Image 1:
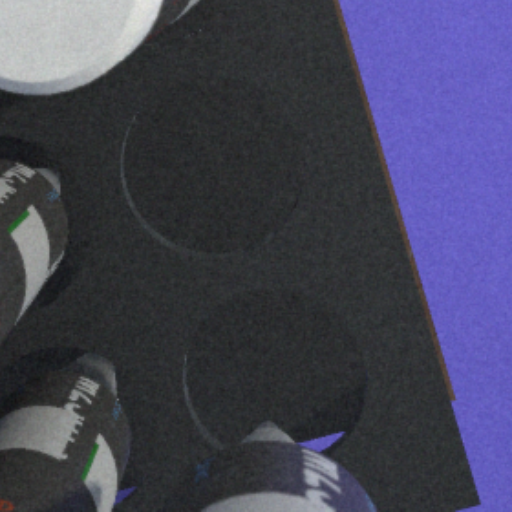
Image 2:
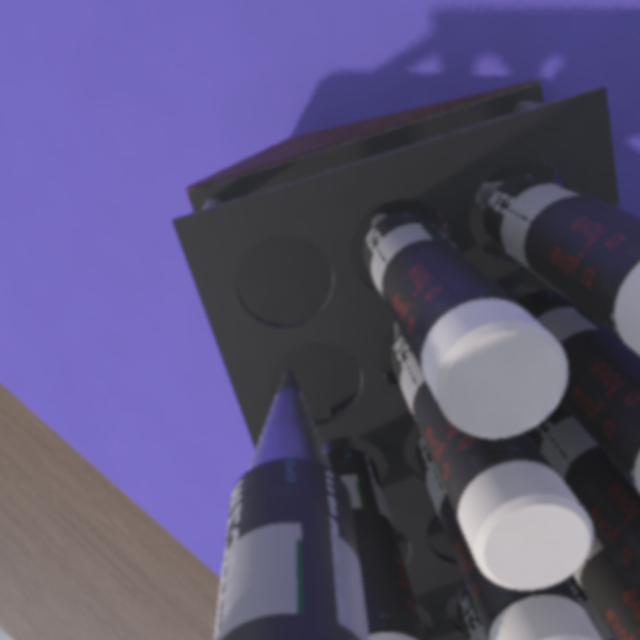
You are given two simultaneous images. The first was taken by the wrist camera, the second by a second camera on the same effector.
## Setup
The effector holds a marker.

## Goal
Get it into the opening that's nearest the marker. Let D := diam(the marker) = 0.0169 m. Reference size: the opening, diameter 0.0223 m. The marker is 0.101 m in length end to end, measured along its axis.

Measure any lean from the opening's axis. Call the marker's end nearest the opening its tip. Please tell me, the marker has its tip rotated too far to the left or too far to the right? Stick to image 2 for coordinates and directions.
Too far to the right.
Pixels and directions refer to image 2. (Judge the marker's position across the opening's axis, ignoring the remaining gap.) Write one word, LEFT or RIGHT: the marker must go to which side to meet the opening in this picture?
RIGHT
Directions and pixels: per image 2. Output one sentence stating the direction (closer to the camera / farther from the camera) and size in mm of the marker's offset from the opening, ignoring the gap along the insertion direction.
The marker is 6.7 mm farther from the camera.
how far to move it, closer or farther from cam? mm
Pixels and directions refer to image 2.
closer, 6.7 mm
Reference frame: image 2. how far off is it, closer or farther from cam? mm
farther, 6.7 mm
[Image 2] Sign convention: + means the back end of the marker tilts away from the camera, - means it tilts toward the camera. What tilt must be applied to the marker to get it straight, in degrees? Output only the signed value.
-6
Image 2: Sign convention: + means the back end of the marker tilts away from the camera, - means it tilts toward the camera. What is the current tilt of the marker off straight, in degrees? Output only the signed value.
+6
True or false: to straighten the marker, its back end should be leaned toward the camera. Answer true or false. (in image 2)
true
